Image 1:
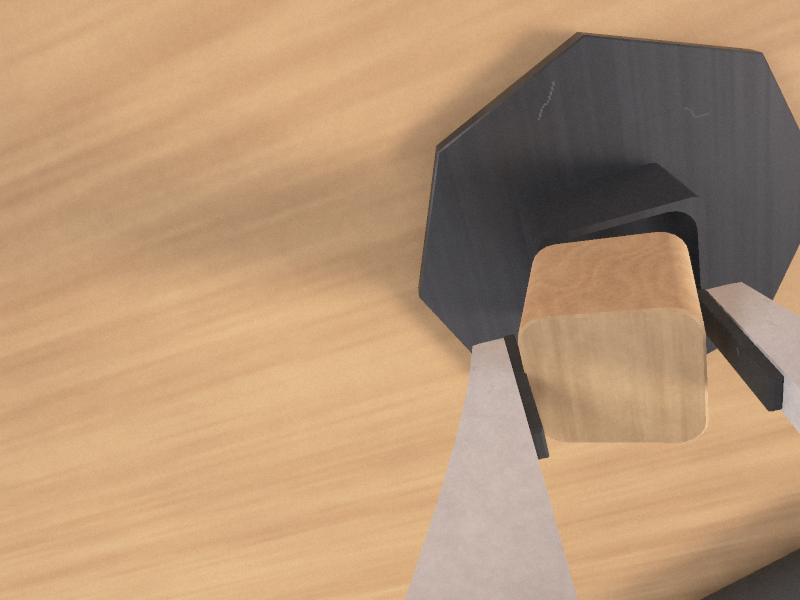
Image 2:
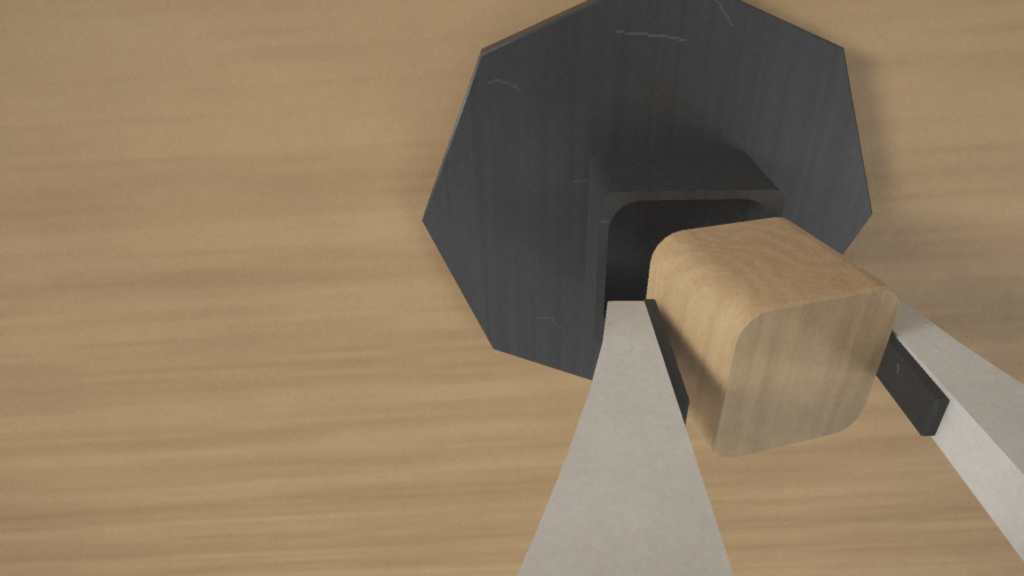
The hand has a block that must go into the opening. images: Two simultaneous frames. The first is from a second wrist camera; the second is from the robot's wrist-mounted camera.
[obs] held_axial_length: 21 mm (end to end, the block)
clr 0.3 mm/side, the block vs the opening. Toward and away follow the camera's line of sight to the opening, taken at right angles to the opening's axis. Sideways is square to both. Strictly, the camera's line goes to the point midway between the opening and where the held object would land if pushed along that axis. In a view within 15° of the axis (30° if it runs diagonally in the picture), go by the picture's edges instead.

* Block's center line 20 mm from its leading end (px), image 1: [612, 380]

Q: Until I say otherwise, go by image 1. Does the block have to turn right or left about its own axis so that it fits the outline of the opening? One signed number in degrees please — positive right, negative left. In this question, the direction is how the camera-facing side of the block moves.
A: -1
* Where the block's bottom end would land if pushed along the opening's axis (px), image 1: [603, 286]
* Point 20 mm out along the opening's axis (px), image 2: [717, 348]

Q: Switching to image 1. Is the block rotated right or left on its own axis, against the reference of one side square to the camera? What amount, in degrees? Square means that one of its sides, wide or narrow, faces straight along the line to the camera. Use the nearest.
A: Left, 5°
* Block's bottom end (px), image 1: [611, 300]
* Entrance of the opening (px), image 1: [627, 287]
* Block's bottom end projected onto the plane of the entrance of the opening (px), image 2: [707, 279]
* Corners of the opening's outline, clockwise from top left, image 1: [545, 245], [696, 204], [703, 326], [568, 358]
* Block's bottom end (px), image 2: [715, 293]

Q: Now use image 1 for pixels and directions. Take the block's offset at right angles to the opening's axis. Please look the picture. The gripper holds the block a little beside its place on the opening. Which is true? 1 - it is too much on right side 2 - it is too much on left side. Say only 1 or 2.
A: 2

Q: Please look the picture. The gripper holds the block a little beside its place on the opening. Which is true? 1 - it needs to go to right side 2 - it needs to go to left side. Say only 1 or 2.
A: 1

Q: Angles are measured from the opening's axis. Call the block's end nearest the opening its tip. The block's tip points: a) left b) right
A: b

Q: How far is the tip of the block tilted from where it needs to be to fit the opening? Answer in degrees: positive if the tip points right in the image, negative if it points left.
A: +16°
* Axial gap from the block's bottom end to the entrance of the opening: 4 mm
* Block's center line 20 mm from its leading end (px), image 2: [801, 374]
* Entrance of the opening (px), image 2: [683, 272]

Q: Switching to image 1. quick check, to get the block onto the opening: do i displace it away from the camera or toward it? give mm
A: away from the camera, 3 mm

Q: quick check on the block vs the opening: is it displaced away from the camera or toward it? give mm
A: toward the camera, 3 mm

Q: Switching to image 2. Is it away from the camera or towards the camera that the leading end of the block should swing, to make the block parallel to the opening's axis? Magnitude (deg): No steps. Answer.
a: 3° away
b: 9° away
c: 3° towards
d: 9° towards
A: b

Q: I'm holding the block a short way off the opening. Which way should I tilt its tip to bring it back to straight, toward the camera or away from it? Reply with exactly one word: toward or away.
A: away
